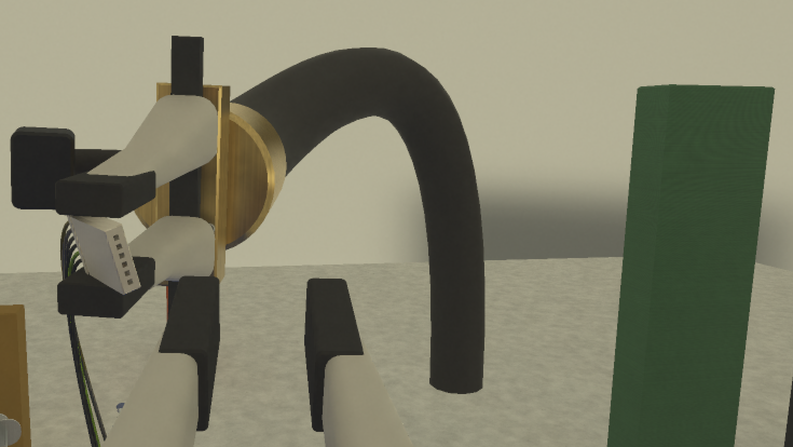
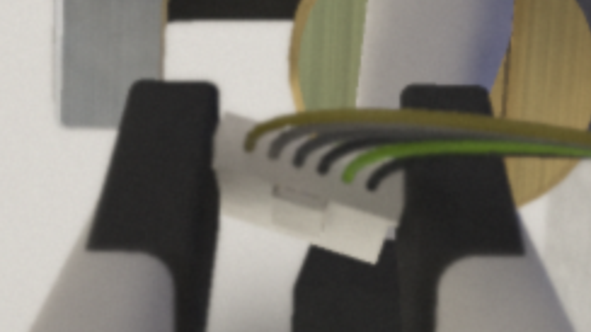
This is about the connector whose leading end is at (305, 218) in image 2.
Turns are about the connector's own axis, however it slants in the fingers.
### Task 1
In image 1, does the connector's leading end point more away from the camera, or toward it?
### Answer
toward

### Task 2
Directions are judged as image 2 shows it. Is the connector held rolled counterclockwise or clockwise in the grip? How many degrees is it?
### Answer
clockwise, 17 deg
